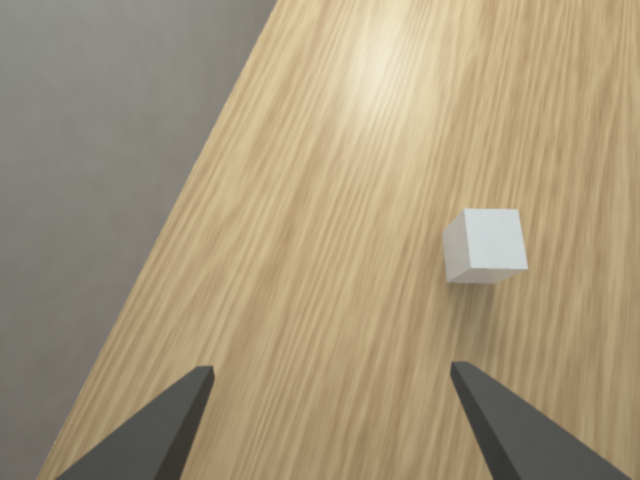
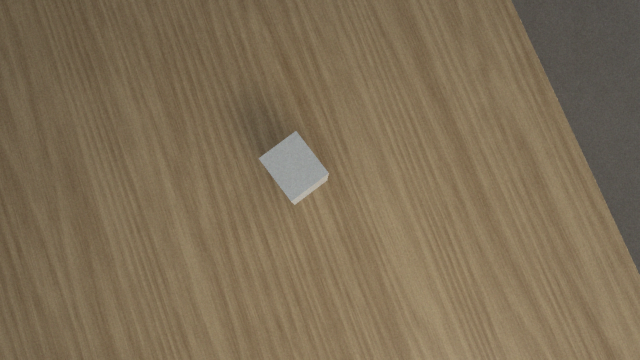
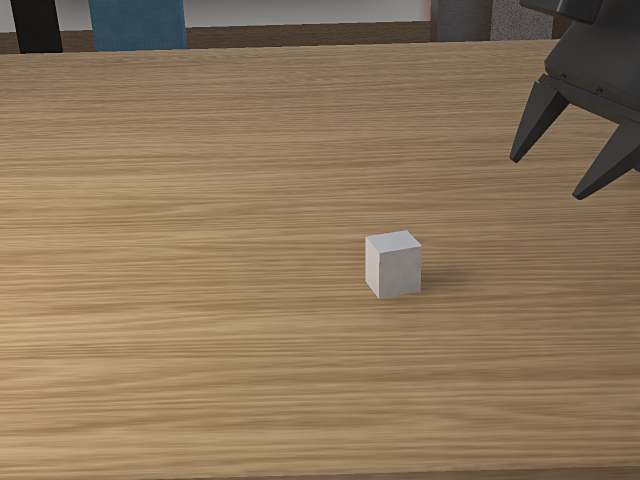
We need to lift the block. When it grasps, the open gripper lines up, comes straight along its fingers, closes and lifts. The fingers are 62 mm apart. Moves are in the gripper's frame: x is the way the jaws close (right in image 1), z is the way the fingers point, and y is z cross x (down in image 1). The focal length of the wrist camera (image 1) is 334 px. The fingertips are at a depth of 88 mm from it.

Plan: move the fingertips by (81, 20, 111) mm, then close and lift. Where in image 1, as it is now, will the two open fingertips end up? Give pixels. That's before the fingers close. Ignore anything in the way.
(413, 259) and (519, 256)

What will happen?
It's held firmly, and lifts cleanly.

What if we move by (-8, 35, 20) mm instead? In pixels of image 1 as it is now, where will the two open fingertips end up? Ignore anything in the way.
(224, 406) and (398, 404)

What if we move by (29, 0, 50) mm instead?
(323, 279) and (479, 276)

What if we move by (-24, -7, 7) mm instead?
(132, 334) and (356, 330)

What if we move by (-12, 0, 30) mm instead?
(208, 308) and (385, 304)

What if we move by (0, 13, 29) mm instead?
(244, 340) and (417, 337)

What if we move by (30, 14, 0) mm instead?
(327, 409) and (554, 405)

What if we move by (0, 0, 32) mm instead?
(242, 304) and (418, 300)

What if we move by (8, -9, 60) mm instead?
(274, 248) and (421, 244)
